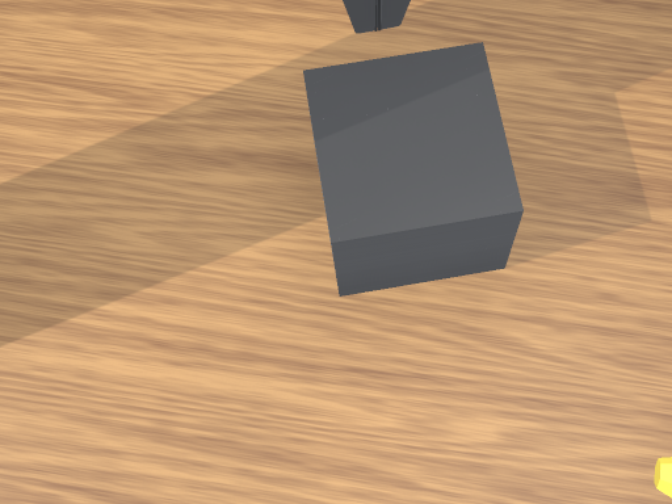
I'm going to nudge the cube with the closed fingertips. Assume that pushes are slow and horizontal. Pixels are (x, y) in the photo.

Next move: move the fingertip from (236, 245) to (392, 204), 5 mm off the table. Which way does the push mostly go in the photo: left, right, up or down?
right

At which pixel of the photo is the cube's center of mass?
(408, 174)

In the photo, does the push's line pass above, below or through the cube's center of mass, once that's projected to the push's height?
Through it

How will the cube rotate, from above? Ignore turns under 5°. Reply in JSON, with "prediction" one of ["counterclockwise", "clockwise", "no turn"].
{"prediction": "no turn"}
